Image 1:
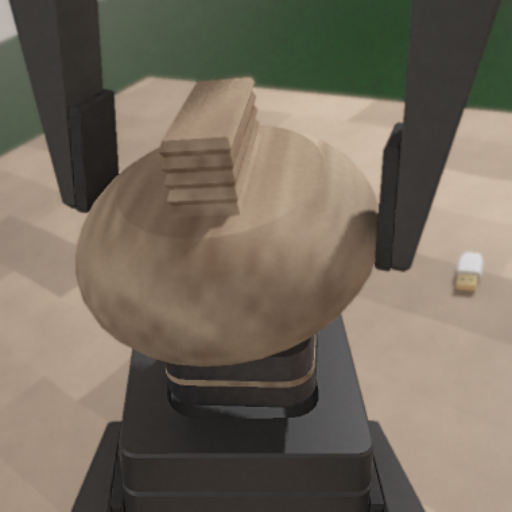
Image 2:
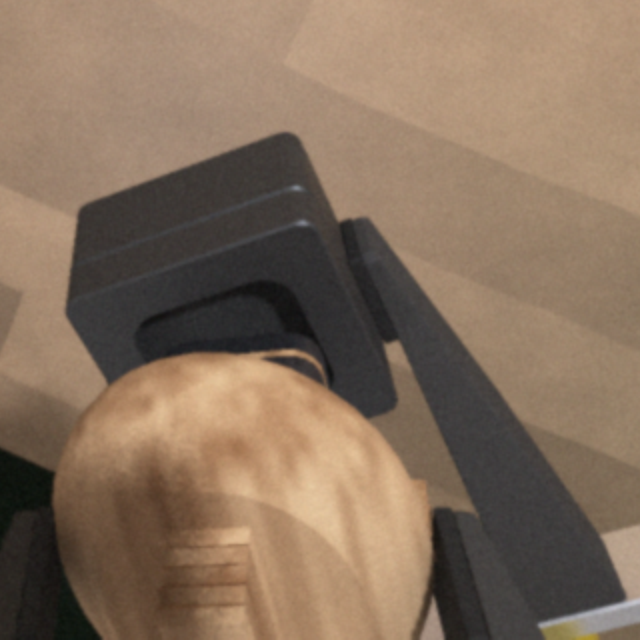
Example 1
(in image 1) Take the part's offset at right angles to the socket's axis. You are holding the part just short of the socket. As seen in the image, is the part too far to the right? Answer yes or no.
Yes
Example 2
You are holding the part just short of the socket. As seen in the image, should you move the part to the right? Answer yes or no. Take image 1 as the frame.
No
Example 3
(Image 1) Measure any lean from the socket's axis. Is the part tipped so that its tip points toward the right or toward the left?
Its tip points toward the right.
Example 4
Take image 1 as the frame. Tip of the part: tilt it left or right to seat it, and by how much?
Left by 7°
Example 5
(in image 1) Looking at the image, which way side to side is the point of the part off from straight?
Right
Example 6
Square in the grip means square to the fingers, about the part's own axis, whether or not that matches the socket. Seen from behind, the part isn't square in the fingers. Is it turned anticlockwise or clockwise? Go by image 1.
anticlockwise
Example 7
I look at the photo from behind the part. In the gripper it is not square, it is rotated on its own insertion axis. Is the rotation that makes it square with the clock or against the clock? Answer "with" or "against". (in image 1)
with
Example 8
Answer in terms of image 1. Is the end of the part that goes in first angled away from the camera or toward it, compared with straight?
toward
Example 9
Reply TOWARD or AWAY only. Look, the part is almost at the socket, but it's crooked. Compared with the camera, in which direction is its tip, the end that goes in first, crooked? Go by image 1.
TOWARD
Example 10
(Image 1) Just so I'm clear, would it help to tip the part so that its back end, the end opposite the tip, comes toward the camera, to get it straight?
Yes
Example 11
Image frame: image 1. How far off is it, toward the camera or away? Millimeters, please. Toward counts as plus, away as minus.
+3.7 mm
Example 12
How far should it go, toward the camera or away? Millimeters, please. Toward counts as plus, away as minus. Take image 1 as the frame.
-3.7 mm
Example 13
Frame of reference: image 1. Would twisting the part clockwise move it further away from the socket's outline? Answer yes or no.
Yes
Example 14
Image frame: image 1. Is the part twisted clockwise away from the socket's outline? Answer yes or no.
Yes
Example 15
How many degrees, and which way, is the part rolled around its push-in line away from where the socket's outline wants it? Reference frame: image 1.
9° clockwise.
